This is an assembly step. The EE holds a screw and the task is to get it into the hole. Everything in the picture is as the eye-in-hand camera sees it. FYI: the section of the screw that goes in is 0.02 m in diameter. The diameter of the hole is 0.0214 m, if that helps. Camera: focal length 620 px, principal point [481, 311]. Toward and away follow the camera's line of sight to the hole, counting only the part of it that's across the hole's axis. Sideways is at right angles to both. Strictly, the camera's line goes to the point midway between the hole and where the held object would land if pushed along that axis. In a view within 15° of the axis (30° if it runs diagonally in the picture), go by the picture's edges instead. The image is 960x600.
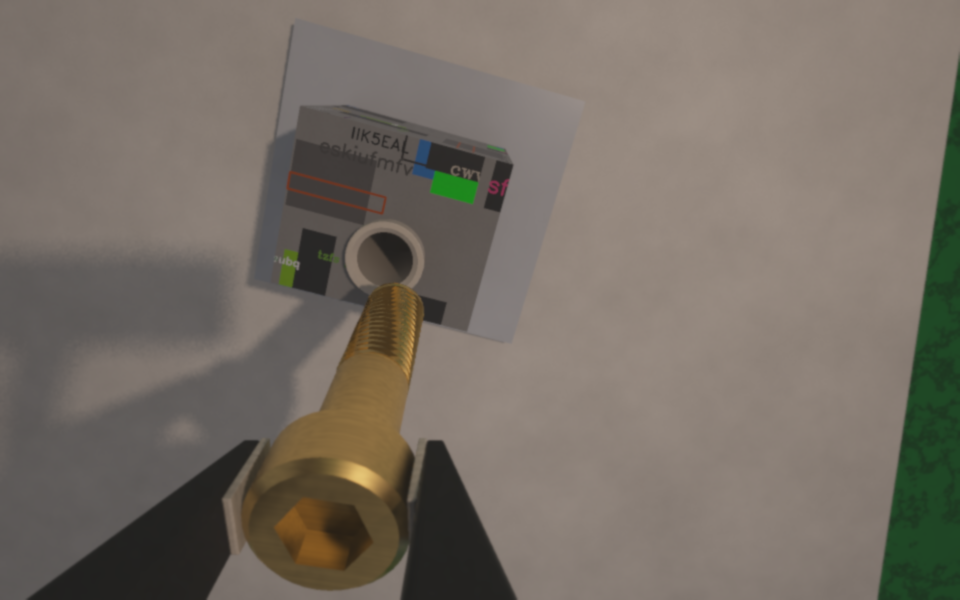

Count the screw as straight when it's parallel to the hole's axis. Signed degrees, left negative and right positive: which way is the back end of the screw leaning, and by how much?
+2°

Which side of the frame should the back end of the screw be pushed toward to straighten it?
Left

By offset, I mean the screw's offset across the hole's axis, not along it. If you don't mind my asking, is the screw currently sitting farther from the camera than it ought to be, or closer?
farther

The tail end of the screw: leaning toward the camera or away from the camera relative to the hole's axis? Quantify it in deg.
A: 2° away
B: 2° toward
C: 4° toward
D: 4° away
D
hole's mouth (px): [384, 260]
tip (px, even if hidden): [395, 309]
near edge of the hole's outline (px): [396, 236]
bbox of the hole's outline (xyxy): [356, 233, 412, 287]
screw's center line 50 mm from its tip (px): [372, 382]
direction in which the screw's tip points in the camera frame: [-0.01, -0.39, 0.92]
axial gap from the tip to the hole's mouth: 0.0298 m
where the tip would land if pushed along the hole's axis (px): [405, 284]
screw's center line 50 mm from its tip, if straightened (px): [370, 369]
